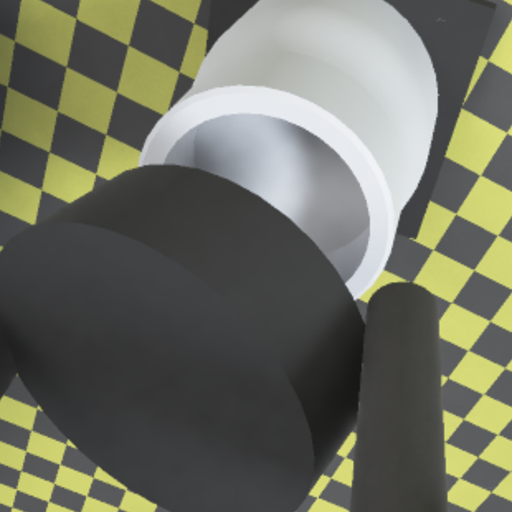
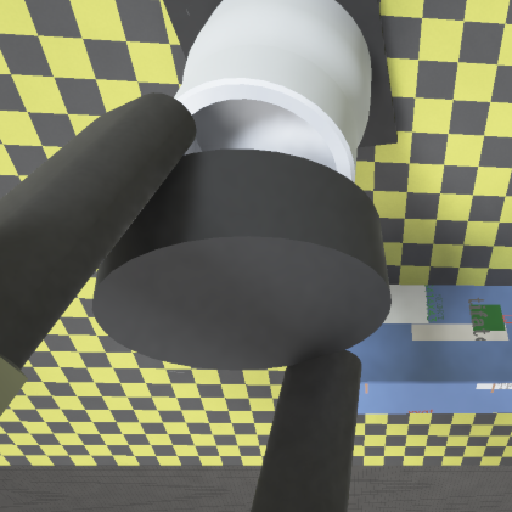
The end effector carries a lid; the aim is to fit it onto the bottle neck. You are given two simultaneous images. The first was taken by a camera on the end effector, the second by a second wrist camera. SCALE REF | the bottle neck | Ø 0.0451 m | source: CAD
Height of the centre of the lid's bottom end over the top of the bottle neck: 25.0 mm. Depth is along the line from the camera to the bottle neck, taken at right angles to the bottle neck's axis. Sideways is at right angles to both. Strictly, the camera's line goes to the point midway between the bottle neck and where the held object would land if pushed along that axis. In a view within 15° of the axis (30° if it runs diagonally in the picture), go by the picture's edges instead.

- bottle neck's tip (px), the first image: (264, 217)
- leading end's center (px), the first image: (221, 322)
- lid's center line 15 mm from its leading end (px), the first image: (156, 384)
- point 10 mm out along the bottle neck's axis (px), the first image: (247, 247)
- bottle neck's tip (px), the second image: (257, 174)
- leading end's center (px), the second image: (253, 238)
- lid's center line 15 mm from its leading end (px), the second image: (252, 306)
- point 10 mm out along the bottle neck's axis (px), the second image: (249, 199)
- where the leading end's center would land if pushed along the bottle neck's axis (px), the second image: (272, 168)
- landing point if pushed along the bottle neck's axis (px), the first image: (266, 238)

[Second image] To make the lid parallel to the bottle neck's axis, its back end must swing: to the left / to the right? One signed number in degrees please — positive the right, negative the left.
-12

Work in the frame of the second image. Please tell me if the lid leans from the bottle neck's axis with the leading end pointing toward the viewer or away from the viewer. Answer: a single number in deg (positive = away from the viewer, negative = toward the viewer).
-12

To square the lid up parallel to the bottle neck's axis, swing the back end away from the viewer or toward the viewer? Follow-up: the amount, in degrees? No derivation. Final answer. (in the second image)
toward, 12°

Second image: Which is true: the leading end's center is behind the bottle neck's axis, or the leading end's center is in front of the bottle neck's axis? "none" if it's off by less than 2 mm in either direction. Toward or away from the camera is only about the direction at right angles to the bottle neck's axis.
in front

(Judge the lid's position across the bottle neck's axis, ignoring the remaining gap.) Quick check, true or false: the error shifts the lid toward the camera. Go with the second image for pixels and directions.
True
